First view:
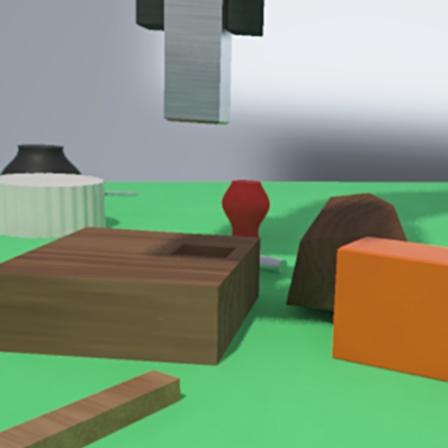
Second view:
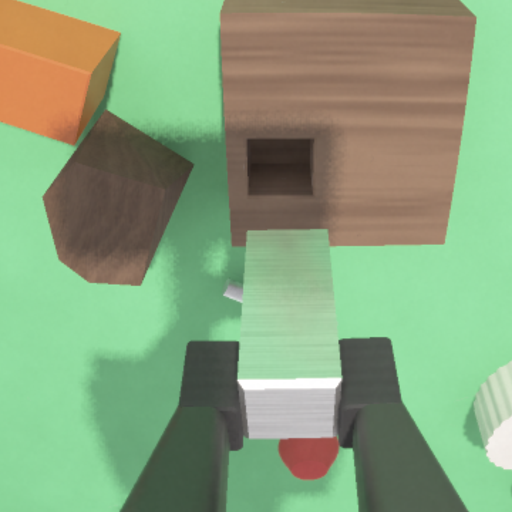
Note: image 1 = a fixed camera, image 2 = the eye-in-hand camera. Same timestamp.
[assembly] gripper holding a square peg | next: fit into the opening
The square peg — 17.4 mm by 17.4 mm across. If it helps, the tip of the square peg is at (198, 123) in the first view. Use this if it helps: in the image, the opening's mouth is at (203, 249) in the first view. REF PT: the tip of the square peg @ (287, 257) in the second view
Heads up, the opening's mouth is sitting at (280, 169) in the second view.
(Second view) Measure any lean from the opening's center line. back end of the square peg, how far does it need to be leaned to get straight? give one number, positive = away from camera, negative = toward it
-2°

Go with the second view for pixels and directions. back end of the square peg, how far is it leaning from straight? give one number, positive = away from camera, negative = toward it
+2°

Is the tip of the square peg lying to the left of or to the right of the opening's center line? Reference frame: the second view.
right

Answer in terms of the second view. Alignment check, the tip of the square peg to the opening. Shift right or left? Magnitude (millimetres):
left, 1.6 mm

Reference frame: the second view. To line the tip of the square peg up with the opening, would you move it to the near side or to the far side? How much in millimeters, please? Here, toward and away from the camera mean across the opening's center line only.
far side, 1.4 mm

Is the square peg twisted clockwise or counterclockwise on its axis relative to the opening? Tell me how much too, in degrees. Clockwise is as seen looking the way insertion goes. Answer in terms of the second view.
counterclockwise, 1°

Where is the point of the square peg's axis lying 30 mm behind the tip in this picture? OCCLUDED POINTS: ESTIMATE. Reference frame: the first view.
(199, 26)

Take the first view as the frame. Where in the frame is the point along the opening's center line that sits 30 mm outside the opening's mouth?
(204, 161)

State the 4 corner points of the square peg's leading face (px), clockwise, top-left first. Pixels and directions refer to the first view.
(168, 121), (180, 121), (226, 124), (216, 124)

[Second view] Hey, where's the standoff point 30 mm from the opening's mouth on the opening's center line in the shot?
(280, 230)

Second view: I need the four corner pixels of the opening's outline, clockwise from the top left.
(246, 139), (314, 139), (312, 196), (248, 197)

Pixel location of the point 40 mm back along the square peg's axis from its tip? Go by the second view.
(290, 400)

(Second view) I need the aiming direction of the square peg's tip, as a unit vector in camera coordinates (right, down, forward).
[-0.01, -0.54, 0.84]

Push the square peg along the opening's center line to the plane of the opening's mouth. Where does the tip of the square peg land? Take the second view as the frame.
(286, 164)

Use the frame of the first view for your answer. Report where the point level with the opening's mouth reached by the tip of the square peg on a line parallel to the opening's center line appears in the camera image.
(197, 250)

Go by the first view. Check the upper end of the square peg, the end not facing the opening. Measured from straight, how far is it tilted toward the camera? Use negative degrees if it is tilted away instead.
-2°

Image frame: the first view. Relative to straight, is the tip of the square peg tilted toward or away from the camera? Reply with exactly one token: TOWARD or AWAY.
TOWARD
